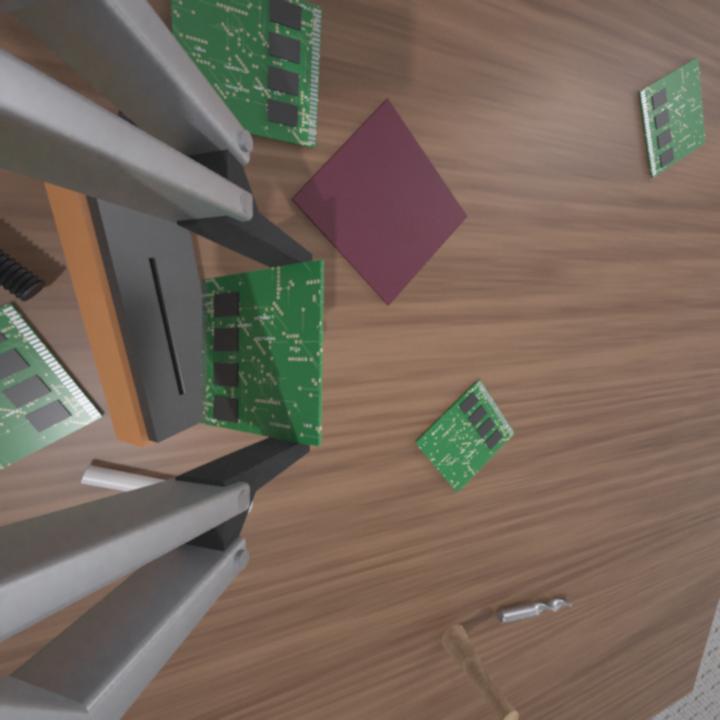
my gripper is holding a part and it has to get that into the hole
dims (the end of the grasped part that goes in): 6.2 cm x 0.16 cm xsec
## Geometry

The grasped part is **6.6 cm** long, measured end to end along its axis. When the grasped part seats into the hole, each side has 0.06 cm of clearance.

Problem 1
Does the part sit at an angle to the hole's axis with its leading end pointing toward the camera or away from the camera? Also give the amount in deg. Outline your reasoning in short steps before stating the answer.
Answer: If it were straight, the part would be seen about 37° from end-on
It's seen about 33° from end-on
Its tail end leans 37 - 33 = 4° toward the camera, so its leading end points away from the camera
Final answer: 4° away

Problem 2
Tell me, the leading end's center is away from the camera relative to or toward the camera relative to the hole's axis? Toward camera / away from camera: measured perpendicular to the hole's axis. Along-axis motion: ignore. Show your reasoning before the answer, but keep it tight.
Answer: Leading end at (203, 351), hole at (167, 329)
Gap along the axis ≈ 21.8 mm
Pushed straight in, it lands at (172, 349)
Its miss has a component of 5.4 px away from the camera
Scale that way ≈ 2.07 px/mm
Offset = 5.4 / 2.07 = 2.6 mm
Final answer: Away

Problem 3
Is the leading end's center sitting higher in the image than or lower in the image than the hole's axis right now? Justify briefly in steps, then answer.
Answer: Leading end at (203, 351), hole at (167, 329)
Gap along the axis ≈ 21.8 mm
Pushed straight in, it lands at (172, 349)
Its miss has a component of 19.3 px down in the image
Scale that way ≈ 2.18 px/mm
Offset = 19.3 / 2.18 = 8.9 mm
Final answer: Lower

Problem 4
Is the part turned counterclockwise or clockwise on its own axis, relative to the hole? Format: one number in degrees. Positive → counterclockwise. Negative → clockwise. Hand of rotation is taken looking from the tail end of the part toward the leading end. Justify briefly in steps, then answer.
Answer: Across its leading end, its midline runs from (202, 420) to (203, 282)
Matched to the hole, that would run from (218, 416) to (186, 281)
So it's rolled about 15° clockwise
Final answer: -15

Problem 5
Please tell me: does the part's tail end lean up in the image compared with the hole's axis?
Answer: Yes

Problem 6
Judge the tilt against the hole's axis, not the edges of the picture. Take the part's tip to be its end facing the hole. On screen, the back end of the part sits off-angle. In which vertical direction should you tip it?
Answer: Down

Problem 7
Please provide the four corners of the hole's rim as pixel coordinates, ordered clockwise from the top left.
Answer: (148, 258), (154, 257), (184, 393), (179, 395)

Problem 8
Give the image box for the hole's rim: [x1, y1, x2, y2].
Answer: [148, 257, 184, 395]

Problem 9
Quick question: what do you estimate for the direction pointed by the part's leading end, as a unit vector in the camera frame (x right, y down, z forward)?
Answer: [-0.83, -0.02, 0.55]

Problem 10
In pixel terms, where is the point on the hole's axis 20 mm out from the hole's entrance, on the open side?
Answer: (195, 330)
